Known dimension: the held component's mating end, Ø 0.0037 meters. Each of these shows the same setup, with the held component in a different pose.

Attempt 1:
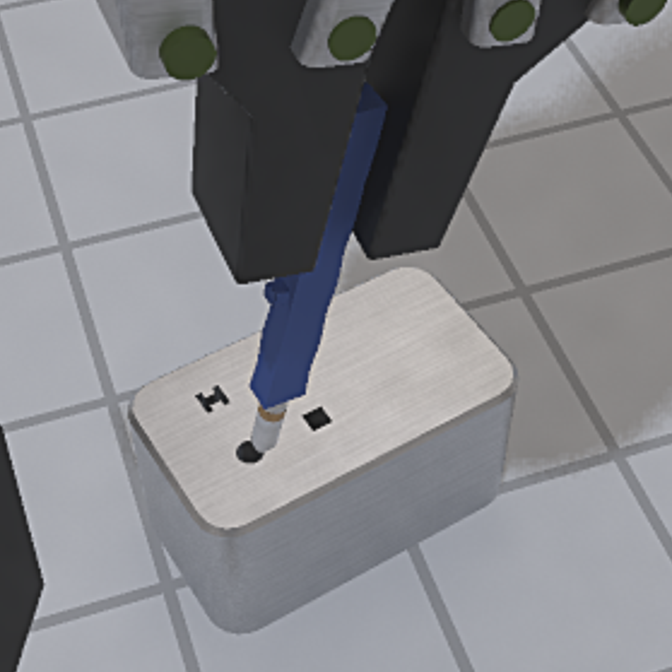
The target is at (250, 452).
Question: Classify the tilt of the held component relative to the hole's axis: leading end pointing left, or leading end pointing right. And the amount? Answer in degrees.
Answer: 11° left
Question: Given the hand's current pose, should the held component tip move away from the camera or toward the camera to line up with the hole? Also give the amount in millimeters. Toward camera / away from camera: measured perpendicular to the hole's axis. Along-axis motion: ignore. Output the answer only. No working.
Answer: 6 mm away
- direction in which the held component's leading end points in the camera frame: [-0.19, 0.61, 0.77]
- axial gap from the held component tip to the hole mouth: 10 mm

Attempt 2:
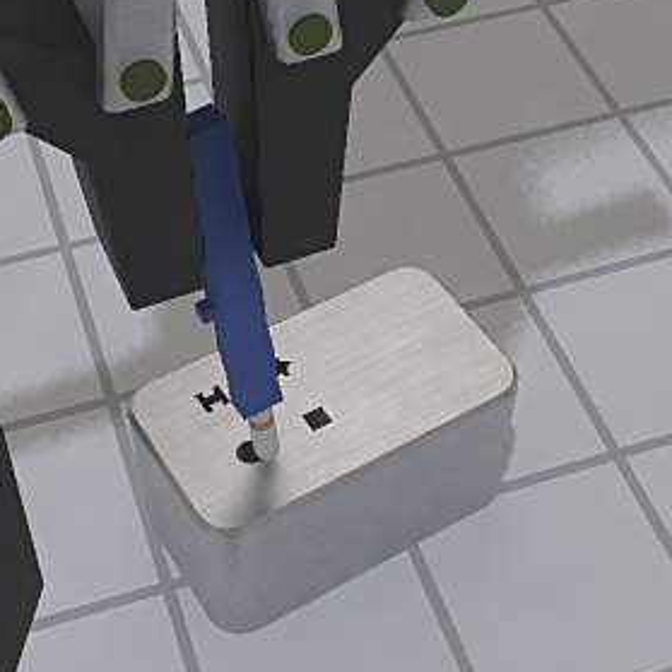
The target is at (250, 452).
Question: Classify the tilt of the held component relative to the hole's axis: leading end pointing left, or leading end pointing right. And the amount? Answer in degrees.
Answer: 5° right
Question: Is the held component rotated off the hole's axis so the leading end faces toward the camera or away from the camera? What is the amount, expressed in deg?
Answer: 2° toward
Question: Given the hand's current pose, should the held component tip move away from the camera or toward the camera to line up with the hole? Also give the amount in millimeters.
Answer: 1 mm away
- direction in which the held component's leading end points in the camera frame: [0.10, 0.64, 0.77]
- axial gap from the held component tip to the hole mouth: 1 mm

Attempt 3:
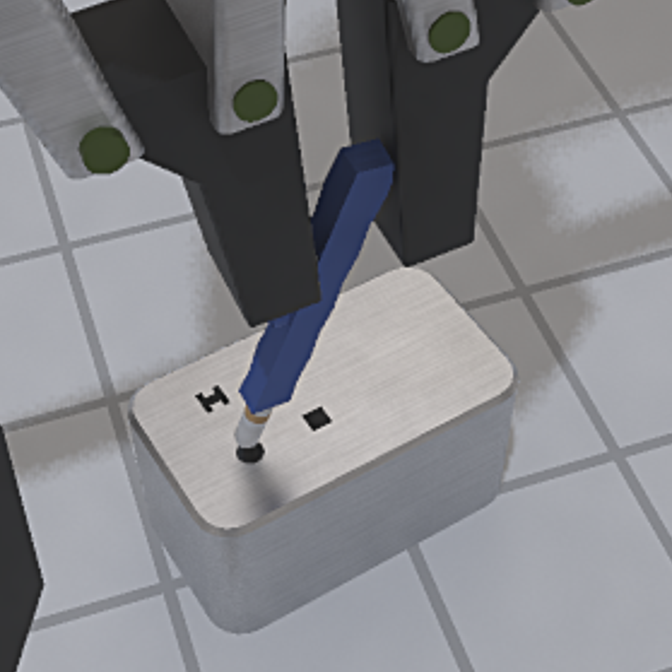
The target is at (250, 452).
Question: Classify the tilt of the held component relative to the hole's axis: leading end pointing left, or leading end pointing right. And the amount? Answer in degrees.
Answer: 16° left
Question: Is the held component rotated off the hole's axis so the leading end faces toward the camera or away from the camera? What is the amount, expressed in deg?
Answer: 5° away
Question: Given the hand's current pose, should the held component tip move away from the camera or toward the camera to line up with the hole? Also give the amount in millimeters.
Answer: 1 mm toward
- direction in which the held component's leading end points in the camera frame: [-0.27, 0.55, 0.79]
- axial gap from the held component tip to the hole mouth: 0 mm

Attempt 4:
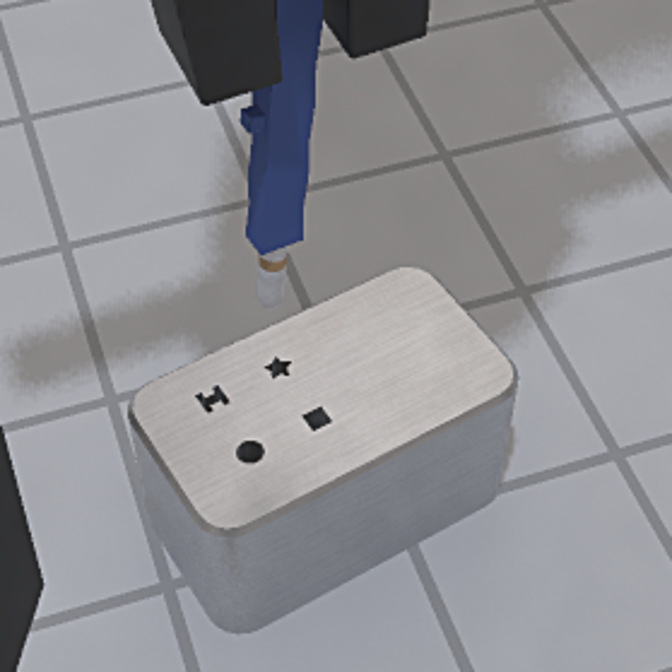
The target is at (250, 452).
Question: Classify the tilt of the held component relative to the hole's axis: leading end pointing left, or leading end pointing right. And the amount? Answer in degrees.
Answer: 5° left
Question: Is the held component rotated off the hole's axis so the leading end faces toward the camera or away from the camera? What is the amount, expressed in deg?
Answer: 1° toward
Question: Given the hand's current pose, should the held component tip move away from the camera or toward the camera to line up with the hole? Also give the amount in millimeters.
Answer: 8 mm toward
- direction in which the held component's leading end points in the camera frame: [-0.08, 0.63, 0.77]
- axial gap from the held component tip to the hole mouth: 23 mm

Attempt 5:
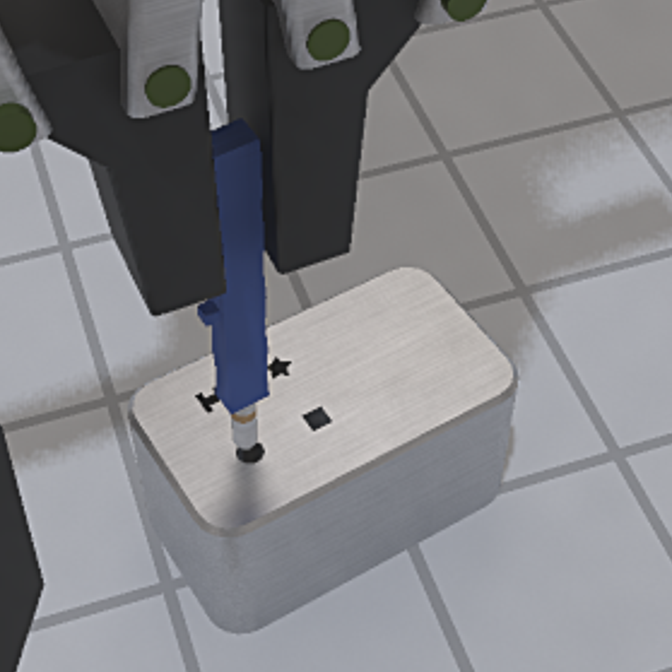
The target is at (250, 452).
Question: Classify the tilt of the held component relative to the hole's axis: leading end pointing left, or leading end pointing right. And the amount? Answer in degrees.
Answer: 1° left
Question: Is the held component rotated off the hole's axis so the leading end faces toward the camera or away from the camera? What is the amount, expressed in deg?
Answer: 3° away
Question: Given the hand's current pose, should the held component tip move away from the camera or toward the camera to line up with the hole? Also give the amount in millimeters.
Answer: 1 mm toward
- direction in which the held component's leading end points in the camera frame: [-0.02, 0.57, 0.82]
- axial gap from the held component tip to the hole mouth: 1 mm

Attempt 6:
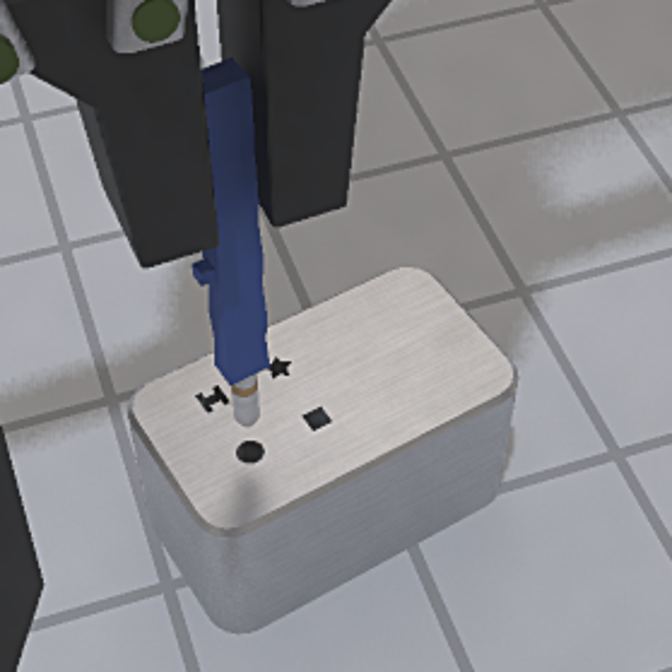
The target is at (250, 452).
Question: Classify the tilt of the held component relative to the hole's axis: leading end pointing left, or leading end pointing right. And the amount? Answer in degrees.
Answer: 0°
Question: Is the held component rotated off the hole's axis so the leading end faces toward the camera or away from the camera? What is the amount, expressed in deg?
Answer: 0°
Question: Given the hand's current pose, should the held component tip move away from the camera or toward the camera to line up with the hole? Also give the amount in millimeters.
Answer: 0 mm
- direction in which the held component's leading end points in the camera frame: [0.01, 0.61, 0.79]
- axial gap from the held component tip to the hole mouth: 7 mm
